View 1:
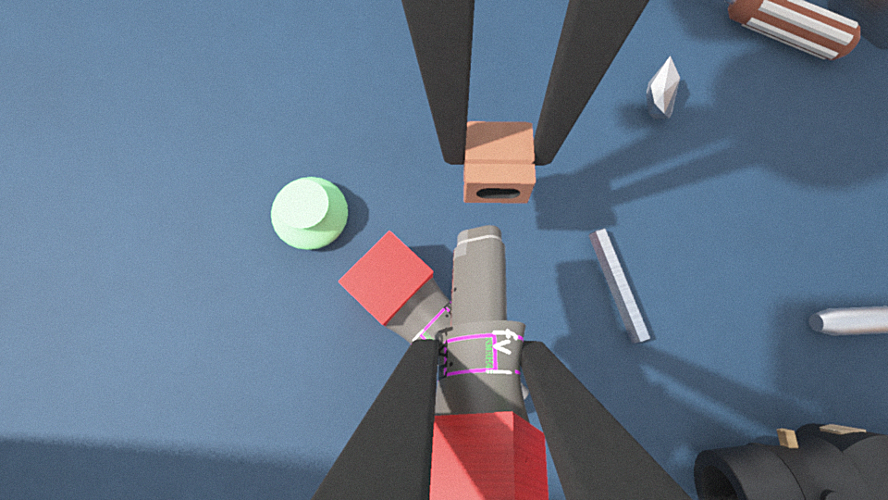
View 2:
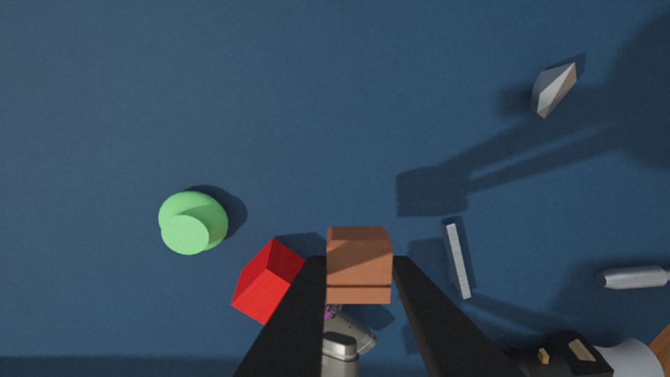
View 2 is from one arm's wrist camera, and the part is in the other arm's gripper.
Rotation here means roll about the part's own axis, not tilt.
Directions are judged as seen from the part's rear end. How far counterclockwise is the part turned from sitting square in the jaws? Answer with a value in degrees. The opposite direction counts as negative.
+26
